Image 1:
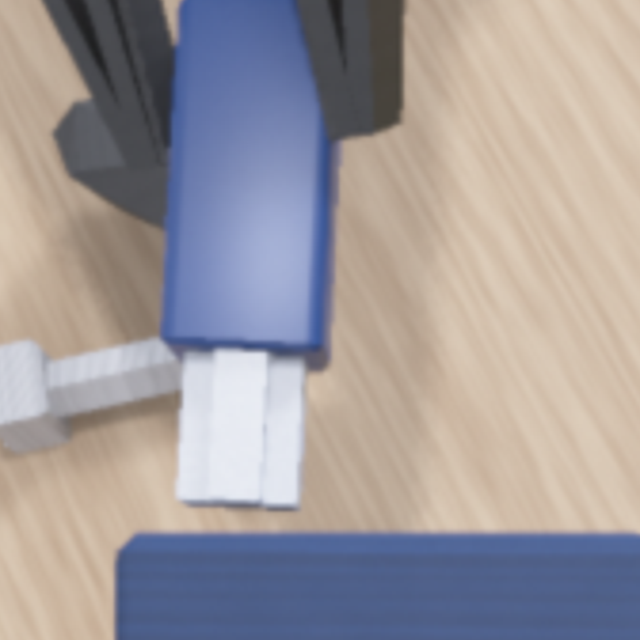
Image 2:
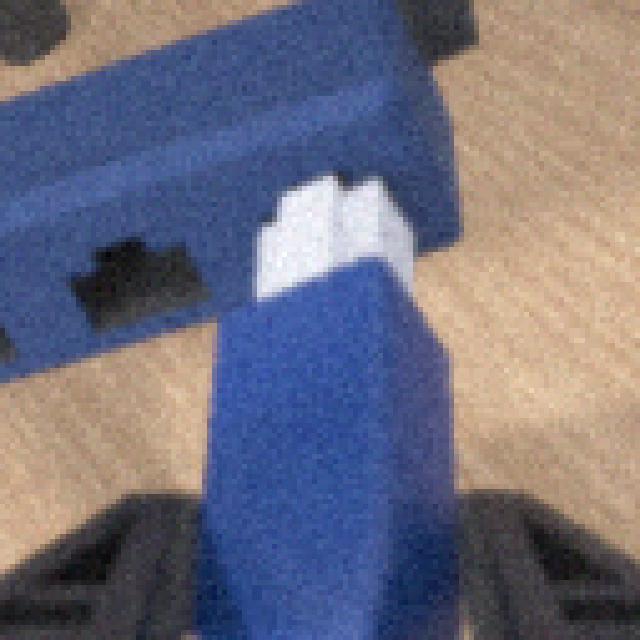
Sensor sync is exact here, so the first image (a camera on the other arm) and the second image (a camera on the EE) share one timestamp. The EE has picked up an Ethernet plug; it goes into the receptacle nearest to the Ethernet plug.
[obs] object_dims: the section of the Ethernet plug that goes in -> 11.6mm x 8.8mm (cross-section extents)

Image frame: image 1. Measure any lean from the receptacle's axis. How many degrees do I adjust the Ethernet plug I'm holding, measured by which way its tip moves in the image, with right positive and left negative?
2°
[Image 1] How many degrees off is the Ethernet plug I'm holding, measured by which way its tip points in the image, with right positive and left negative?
-2°
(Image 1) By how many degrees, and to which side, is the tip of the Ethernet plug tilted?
2° to the left
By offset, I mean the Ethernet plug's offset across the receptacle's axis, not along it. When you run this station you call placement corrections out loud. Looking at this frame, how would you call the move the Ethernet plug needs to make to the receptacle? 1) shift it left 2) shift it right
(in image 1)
2
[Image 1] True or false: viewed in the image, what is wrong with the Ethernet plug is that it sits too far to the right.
False
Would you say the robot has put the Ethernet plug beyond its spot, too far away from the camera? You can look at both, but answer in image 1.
No
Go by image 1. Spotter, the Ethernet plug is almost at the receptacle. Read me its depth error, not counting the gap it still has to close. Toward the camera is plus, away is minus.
+1.5 mm
